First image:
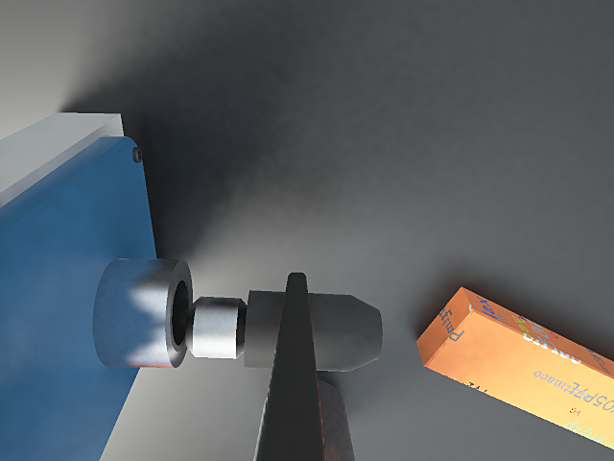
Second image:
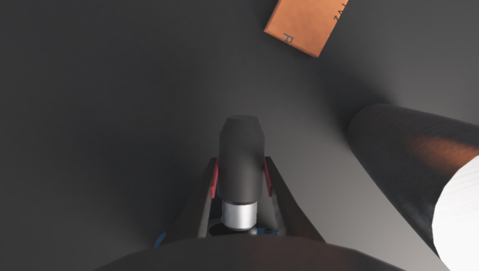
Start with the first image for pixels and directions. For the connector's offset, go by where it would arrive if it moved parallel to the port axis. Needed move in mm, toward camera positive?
4.1 mm
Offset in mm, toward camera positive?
-4.1 mm
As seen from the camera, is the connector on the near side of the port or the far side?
far
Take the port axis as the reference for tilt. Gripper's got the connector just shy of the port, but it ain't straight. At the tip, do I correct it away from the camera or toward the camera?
Away
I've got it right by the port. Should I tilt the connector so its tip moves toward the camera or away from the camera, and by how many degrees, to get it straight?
Tip away from the camera, 3°
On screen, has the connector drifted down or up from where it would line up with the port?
Down
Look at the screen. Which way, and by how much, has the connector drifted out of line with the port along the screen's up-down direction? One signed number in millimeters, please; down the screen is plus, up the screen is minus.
+3.1 mm
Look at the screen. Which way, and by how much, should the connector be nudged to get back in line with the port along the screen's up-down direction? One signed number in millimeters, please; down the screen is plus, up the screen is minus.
-3.1 mm
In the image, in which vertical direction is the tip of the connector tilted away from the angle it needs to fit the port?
Up
